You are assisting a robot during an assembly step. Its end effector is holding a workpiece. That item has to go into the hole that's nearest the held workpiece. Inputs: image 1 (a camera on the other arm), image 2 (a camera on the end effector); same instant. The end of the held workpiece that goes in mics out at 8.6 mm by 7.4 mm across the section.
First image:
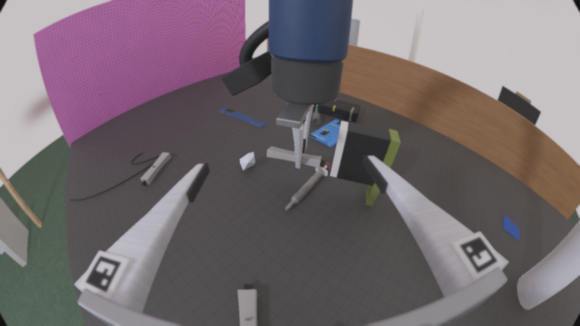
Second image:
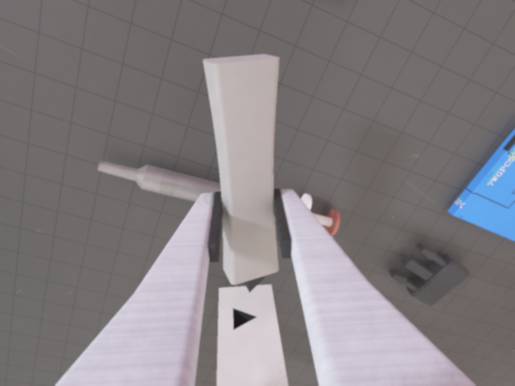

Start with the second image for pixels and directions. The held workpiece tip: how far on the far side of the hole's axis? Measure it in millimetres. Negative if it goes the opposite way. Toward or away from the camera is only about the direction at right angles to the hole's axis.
7.5

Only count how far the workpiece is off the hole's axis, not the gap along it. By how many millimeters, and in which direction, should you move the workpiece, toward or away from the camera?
7.5 mm toward the camera

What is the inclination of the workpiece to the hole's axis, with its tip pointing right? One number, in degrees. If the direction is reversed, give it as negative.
1

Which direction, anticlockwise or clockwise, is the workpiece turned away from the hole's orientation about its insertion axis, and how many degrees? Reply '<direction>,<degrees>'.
anticlockwise,18

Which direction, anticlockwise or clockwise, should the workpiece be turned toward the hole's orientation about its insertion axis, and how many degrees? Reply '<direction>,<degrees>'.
clockwise,18
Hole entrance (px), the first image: (333, 162)
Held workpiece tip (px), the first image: (325, 163)
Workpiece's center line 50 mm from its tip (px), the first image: (286, 154)
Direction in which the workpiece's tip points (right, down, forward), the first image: [0.96, 0.21, -0.20]
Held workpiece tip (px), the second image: (251, 282)
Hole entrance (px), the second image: (241, 318)
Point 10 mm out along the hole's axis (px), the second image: (240, 296)
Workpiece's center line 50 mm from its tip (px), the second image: (245, 146)
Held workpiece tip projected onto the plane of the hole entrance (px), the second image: (252, 300)
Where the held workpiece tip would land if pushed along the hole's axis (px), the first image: (332, 164)
